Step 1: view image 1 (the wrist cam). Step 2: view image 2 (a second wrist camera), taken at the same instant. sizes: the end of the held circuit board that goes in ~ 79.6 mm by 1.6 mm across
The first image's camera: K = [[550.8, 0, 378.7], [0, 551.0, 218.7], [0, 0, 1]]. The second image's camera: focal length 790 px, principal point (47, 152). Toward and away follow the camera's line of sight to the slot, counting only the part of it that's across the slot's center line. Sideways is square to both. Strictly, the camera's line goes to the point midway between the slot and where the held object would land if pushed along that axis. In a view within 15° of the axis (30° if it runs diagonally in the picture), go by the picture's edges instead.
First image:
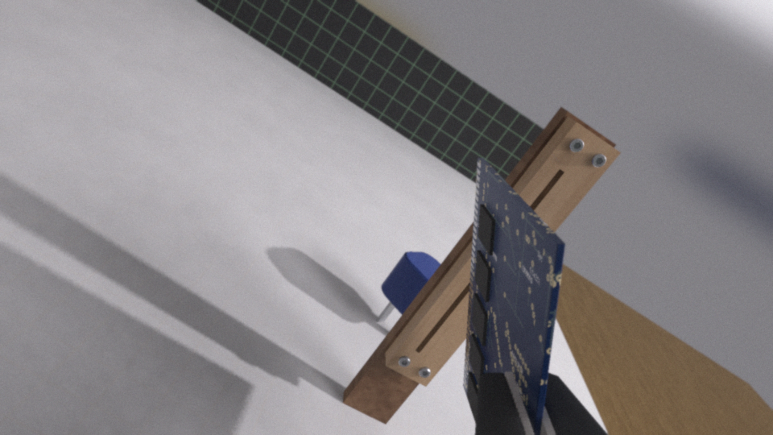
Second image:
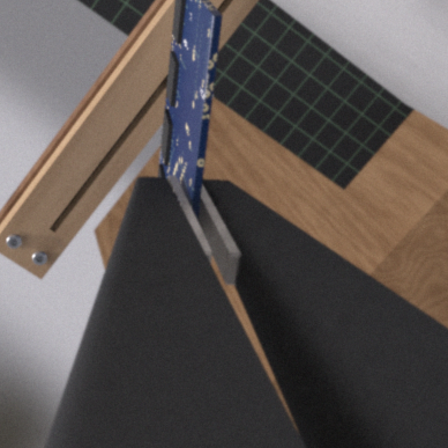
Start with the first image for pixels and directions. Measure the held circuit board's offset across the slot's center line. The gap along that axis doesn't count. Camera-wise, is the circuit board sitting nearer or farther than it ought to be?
nearer
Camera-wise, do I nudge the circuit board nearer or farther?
farther
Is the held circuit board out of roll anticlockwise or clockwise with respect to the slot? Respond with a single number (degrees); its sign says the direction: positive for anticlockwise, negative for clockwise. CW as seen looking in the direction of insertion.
32
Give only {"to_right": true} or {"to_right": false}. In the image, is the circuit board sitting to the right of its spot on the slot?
{"to_right": false}
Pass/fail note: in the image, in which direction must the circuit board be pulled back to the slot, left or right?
Right
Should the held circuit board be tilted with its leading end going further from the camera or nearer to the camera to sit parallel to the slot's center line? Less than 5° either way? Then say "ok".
ok
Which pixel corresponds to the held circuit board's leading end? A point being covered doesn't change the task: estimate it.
(472, 280)
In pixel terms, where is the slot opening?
(484, 267)
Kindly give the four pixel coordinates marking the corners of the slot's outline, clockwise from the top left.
(556, 172), (561, 176), (421, 350), (417, 347)
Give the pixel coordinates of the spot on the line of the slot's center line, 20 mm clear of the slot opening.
(496, 299)
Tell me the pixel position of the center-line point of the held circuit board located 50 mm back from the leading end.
(520, 381)
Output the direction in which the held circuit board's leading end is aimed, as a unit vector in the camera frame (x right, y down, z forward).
[-0.07, -0.36, 0.93]
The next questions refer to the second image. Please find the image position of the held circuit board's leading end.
(165, 130)
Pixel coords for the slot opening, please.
(139, 117)
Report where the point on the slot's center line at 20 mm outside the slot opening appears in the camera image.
(148, 139)
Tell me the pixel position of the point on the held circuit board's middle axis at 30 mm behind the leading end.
(175, 172)
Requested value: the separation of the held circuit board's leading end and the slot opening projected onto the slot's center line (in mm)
9.9 mm
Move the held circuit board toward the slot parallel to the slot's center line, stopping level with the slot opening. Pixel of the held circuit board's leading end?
(160, 120)
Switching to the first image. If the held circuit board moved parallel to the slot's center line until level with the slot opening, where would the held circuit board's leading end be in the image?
(467, 266)
